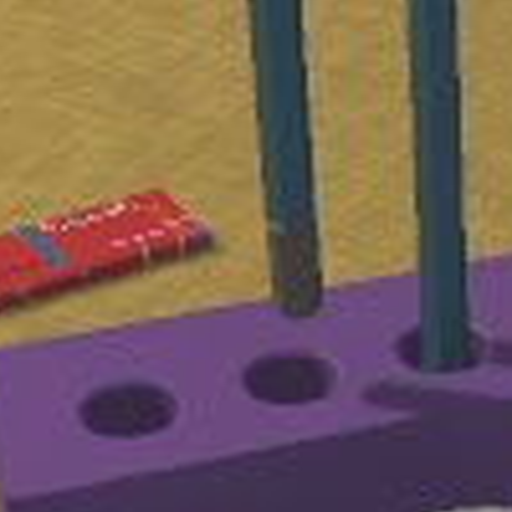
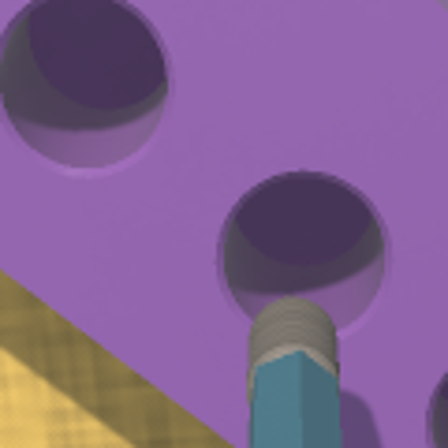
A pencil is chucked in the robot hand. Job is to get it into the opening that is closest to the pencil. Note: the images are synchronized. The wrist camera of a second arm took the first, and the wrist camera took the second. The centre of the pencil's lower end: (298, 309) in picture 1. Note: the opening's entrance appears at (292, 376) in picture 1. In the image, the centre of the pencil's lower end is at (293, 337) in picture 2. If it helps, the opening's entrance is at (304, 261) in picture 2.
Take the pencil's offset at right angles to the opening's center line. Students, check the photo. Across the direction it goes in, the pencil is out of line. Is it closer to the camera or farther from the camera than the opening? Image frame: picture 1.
Closer
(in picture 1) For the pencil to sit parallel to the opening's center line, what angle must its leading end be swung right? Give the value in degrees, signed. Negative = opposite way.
0
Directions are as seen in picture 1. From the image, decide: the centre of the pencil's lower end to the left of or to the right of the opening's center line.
Right
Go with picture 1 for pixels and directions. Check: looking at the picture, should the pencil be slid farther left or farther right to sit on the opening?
Farther left
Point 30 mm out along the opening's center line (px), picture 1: (276, 190)
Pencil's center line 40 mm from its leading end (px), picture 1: (277, 45)
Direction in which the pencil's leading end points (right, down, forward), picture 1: [-0.02, 0.85, 0.53]
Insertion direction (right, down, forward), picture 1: [-0.02, 0.85, 0.53]
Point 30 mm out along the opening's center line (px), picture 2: (305, 368)
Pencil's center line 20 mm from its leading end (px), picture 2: (293, 416)
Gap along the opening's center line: 12 mm
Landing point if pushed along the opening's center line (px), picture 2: (293, 294)
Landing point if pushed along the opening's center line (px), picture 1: (304, 384)
